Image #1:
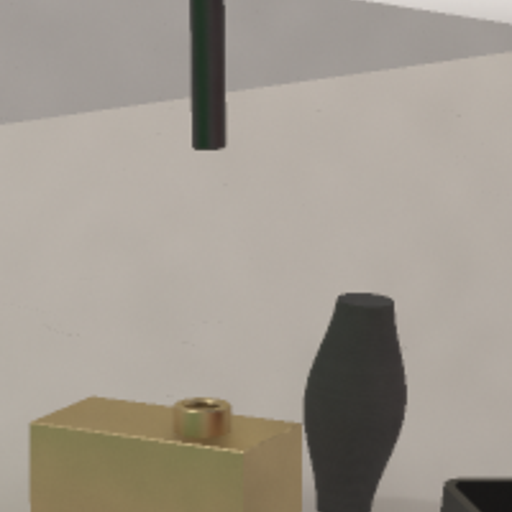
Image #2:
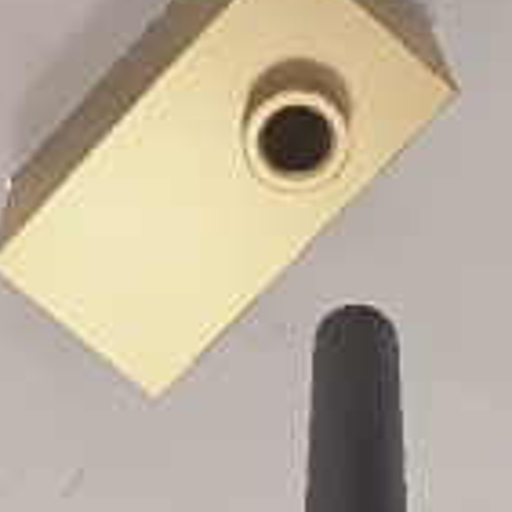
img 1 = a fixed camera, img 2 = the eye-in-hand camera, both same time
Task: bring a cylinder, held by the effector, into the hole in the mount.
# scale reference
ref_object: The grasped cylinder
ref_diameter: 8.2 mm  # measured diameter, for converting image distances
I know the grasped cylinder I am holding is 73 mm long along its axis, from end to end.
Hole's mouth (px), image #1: (202, 404)
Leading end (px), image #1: (209, 148)
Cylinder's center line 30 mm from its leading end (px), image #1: (207, 25)
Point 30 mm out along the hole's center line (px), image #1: (202, 288)
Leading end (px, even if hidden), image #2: (356, 341)
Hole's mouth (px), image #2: (296, 142)
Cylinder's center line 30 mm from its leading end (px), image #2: (356, 489)
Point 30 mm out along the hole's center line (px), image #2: (307, 222)
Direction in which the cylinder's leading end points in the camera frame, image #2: [0.07, -0.31, 0.95]
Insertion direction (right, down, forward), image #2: [0.00, -0.31, 0.95]
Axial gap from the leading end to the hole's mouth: 65.4 mm
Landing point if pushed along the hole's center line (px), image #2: (320, 137)
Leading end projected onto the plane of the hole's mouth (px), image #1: (208, 406)
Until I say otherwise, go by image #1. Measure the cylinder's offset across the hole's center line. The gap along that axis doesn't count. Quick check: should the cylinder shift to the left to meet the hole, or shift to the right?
It should shift to the left.
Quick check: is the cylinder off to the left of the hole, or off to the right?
It's off to the right.
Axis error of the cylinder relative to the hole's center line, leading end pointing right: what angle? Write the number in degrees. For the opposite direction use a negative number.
+1
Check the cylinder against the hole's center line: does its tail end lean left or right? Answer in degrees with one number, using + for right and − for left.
-1
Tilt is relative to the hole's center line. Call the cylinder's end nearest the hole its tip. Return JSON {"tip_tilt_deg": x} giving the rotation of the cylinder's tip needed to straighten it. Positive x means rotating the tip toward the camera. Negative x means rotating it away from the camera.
{"tip_tilt_deg": -4}
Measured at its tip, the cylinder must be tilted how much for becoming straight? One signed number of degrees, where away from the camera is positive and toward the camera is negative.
+4°
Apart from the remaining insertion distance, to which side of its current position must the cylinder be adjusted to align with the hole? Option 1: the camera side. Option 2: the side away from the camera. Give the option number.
2
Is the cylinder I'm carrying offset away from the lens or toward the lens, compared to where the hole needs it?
It's offset toward the lens.
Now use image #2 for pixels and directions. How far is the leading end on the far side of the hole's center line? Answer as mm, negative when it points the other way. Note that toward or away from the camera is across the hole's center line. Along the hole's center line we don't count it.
-0.2
